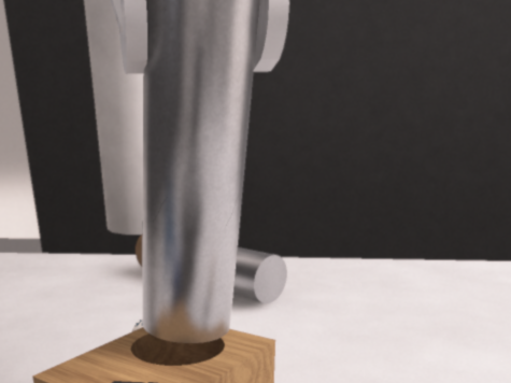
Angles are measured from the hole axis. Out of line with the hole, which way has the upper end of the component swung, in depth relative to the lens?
Toward the lens
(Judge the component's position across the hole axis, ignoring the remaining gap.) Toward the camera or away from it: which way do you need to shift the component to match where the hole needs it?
Toward
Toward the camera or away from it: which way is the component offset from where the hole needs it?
Away
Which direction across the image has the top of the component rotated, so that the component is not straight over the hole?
Right
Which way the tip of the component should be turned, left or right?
It should be turned to the right.
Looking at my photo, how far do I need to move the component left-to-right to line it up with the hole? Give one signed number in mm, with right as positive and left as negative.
-2.7 mm
